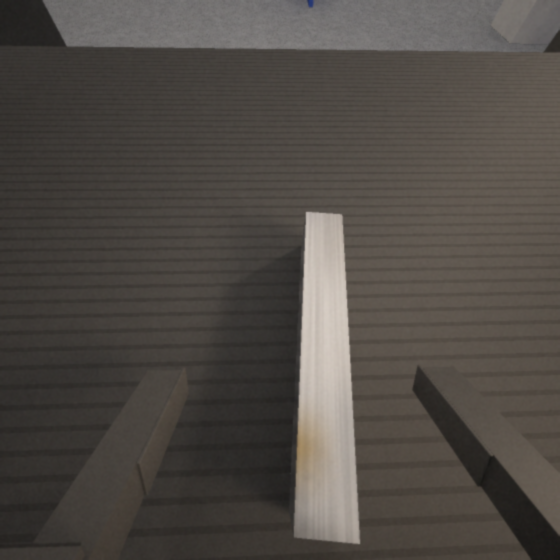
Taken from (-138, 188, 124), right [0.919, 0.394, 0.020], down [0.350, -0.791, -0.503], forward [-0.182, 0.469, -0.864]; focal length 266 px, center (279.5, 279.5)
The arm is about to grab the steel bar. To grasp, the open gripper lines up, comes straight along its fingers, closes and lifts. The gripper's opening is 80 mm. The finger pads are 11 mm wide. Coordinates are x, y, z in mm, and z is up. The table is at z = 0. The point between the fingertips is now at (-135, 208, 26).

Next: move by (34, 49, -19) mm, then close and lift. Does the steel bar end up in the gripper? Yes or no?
No

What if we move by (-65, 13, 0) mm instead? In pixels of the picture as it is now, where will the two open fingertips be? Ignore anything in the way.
(70, 285) and (264, 284)

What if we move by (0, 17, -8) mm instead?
(216, 343) and (412, 341)
